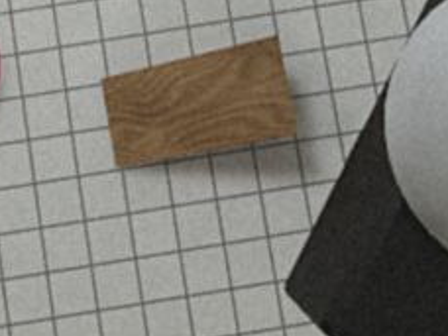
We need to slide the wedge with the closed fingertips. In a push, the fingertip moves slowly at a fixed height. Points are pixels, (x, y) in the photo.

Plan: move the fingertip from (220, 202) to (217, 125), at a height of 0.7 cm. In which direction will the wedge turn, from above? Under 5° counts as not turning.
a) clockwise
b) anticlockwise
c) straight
c

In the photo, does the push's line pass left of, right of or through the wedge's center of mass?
Through it

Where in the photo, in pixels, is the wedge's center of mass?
(217, 101)

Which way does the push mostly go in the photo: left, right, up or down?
up
